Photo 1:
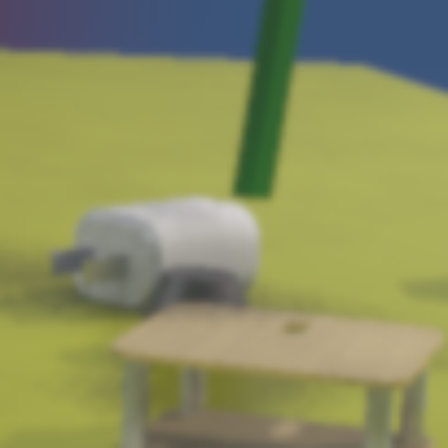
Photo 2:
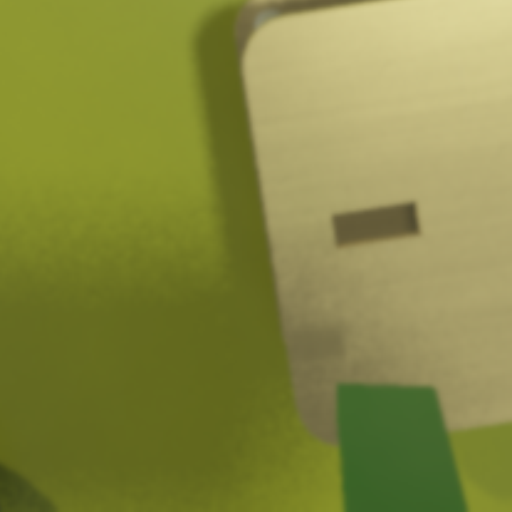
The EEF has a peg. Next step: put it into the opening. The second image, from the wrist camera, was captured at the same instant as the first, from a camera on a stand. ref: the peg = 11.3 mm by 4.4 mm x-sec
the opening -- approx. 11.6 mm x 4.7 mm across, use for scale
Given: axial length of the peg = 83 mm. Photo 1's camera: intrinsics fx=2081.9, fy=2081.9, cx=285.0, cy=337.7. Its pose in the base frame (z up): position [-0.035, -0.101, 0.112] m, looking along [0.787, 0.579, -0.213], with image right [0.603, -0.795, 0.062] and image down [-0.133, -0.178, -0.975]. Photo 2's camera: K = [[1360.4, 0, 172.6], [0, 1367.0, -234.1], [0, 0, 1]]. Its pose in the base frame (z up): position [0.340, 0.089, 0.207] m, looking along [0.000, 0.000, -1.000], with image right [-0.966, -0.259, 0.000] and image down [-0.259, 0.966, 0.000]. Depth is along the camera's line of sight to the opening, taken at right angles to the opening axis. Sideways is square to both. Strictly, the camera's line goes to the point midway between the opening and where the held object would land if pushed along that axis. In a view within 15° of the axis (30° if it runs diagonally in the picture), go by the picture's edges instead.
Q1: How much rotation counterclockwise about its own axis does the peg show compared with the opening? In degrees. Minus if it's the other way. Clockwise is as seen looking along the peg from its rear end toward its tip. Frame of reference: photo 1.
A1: -9
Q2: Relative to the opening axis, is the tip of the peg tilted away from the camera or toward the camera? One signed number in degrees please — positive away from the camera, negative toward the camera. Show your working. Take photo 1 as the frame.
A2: If it were straight, the peg would be seen about 81° from end-on
It's seen about 85° from end-on
Its rear end leans 85 - 81 = 4° away from the camera, so its tip points toward the camera
=> -4
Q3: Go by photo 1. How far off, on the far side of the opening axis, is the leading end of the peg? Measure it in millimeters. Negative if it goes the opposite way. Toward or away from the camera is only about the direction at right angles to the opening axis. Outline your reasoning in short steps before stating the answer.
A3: Photo 1: tip at (251, 197), opening at (295, 327)
Photo 2: tip at (386, 403), opening at (376, 225)
Let g be the gap along the axis, d the offset away from photo 1's camera, and s the offset to the right in photo 1
s ≈ -10.4 mm
In photo 1 it looks 25.7 mm out along the axis: 0.98 g + 0.21 d = 25.7
In photo 2 it looks -7.3 mm across the axis (right is positive): -1.0 d + 0.04 s = -7.3
Solving: g = 24.7 mm, d = 6.9 mm
=> 6.9
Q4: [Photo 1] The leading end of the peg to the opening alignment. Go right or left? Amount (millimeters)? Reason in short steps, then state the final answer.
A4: Tip at (251, 197), opening at (295, 327)
Gap along the axis ≈ 24.9 mm
Pushed straight in, it lands at (244, 317)
Its miss has a component of 51.1 px left
Scale that way ≈ 4.92 px/mm
Offset = 51.1 / 4.92 = 10.4 mm
=> right, 10.4 mm
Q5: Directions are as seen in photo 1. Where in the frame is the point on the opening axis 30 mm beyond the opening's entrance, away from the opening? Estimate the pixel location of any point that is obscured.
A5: (304, 180)
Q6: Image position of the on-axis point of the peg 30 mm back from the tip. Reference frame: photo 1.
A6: (276, 50)
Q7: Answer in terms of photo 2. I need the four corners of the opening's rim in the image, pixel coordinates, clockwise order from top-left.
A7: (330, 214), (416, 200), (421, 235), (336, 249)
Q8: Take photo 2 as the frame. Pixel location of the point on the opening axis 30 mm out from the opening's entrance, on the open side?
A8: (416, 315)
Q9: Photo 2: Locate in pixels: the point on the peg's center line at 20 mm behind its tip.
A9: (399, 481)
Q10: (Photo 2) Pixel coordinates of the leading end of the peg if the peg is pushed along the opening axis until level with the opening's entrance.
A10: (357, 316)
